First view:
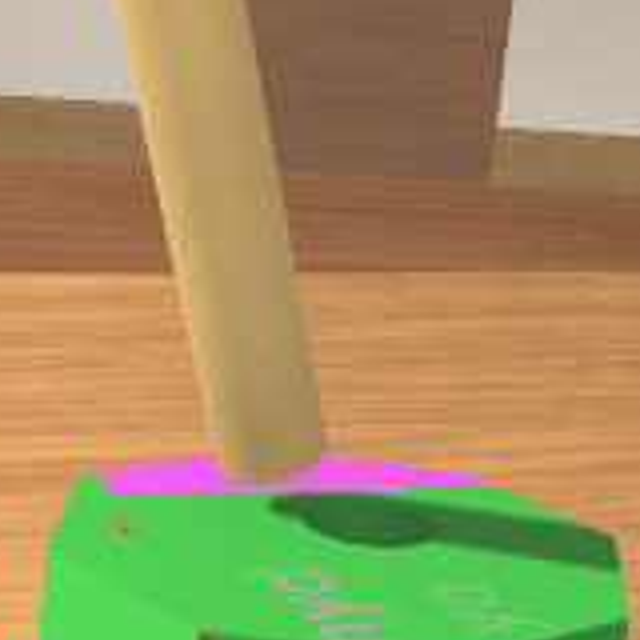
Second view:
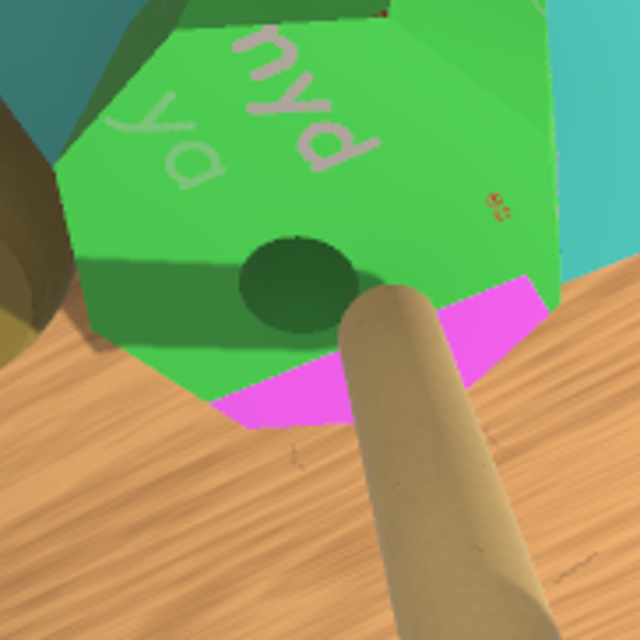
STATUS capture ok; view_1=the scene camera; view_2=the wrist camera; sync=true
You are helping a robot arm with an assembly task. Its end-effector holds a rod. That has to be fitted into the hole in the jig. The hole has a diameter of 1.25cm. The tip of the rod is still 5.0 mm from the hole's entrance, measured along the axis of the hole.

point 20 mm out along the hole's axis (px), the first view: (395, 309)
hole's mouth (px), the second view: (299, 285)
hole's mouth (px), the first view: (370, 523)
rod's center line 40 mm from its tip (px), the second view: (458, 569)
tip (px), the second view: (389, 334)
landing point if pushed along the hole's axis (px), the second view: (393, 299)

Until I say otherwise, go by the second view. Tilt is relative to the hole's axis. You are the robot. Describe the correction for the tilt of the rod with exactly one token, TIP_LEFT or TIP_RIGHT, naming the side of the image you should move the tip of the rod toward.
TIP_RIGHT

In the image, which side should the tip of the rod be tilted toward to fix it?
Right

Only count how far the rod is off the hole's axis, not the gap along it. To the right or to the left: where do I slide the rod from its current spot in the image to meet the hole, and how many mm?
To the left, 9.9 mm
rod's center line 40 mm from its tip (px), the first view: (190, 48)
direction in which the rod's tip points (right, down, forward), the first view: [0.16, 0.82, 0.55]

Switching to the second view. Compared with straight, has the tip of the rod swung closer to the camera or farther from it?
farther
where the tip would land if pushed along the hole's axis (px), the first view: (266, 502)
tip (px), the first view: (272, 450)
